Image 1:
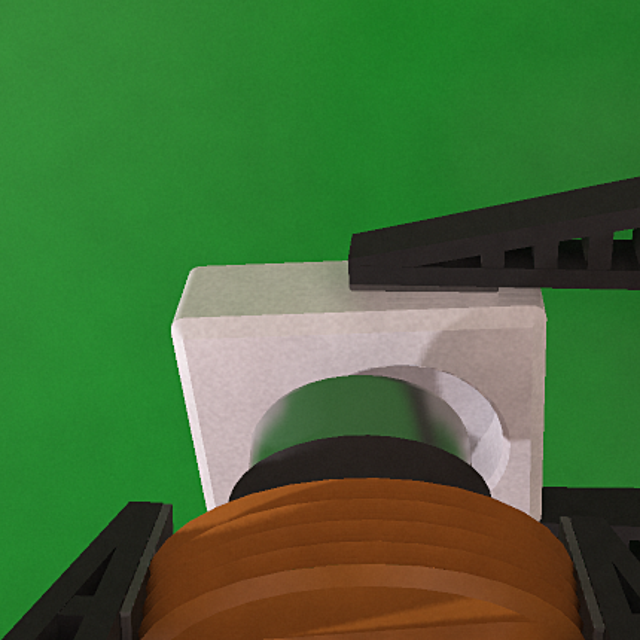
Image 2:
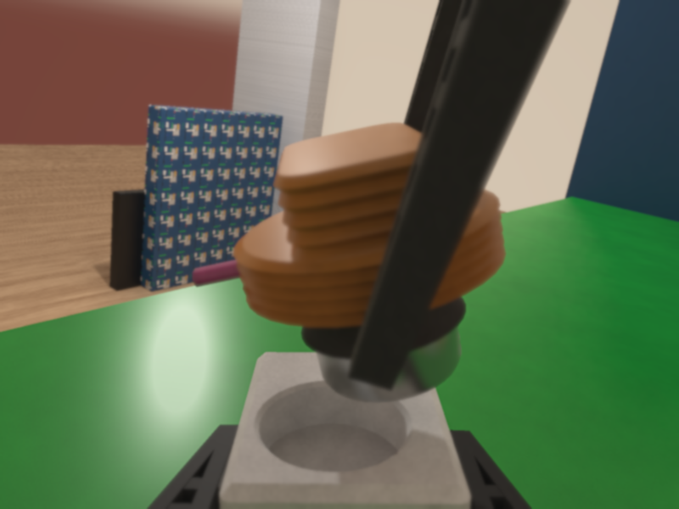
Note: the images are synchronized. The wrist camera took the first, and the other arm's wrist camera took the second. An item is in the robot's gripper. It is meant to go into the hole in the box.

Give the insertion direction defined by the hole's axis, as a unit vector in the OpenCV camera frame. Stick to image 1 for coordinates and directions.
[0.02, -0.49, 0.87]

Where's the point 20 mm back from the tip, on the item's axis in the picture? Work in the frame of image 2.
(374, 278)

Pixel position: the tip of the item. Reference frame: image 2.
(391, 362)

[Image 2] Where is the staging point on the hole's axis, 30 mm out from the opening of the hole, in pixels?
(335, 287)

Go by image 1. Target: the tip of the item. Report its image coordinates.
(359, 439)

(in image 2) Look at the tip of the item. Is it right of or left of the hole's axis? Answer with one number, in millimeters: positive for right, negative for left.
12

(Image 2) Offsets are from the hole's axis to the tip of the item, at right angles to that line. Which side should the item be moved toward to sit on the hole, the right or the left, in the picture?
left

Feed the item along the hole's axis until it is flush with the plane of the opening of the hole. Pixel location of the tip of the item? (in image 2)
(389, 406)

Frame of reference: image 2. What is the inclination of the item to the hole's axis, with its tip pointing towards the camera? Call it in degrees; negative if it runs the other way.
-3

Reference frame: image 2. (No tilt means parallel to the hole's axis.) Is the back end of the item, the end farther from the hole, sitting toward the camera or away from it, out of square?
Toward the camera

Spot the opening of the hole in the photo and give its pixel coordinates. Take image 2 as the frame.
(333, 420)

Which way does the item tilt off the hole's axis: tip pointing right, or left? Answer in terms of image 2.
right

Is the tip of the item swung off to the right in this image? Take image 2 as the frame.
Yes.

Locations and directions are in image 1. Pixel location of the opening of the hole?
(402, 448)

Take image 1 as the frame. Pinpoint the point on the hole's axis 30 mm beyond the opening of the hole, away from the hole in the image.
(402, 614)

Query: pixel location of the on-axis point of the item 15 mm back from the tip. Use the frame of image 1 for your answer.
(360, 538)

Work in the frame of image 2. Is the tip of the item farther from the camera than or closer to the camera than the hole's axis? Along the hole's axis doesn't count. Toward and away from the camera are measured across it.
farther

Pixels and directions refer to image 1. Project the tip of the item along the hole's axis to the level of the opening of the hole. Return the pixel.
(362, 388)
